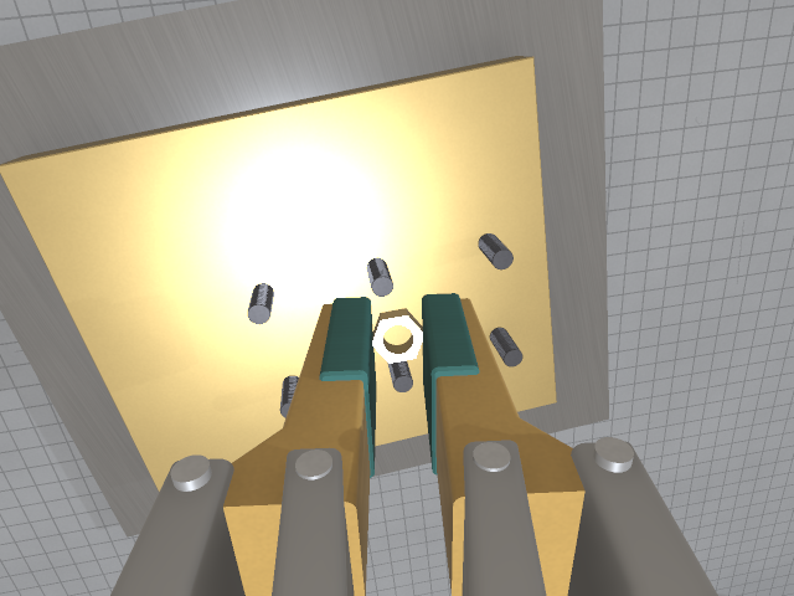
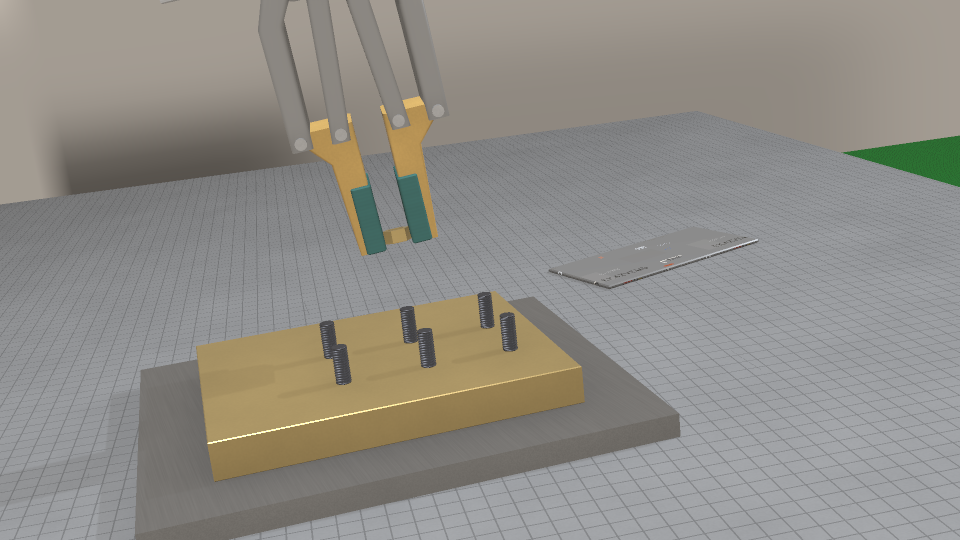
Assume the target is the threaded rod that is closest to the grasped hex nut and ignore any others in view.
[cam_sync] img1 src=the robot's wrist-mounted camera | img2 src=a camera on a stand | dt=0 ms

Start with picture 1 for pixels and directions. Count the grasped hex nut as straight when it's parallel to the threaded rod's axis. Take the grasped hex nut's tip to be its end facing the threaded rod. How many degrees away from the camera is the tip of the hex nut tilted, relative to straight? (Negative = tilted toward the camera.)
9°
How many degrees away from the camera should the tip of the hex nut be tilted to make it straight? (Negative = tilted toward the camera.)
-9°
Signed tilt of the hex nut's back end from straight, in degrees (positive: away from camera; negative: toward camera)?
-9°
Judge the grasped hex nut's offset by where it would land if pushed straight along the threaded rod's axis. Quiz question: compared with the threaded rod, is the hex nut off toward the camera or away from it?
Toward it
